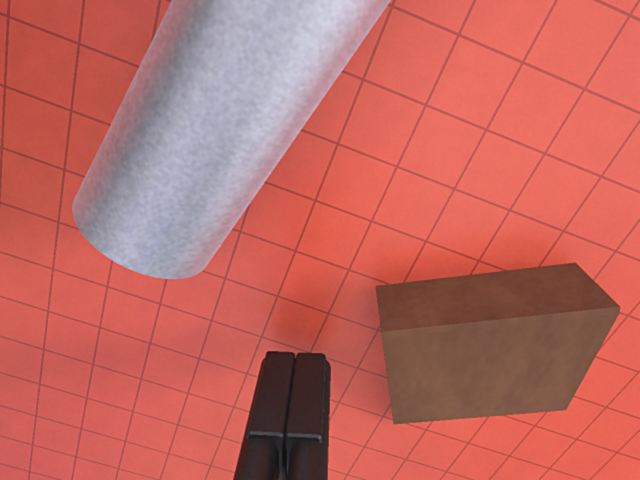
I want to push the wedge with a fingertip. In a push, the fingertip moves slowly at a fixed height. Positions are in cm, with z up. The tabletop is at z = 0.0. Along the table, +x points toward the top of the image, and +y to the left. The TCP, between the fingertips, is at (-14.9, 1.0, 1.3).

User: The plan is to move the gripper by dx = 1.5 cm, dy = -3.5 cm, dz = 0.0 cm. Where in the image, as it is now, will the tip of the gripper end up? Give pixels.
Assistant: (415, 340)

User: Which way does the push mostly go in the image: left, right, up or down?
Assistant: right

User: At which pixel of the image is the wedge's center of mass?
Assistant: (481, 346)

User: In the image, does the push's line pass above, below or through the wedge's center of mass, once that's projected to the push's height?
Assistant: Above it

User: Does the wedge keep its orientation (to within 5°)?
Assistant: No.

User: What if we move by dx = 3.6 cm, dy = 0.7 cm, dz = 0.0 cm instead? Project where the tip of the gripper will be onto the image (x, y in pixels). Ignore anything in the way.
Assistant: (267, 273)

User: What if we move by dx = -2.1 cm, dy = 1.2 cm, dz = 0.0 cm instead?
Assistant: (261, 423)

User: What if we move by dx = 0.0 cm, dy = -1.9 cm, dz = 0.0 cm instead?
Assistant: (357, 378)

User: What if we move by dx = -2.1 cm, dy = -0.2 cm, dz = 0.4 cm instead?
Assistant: (303, 434)
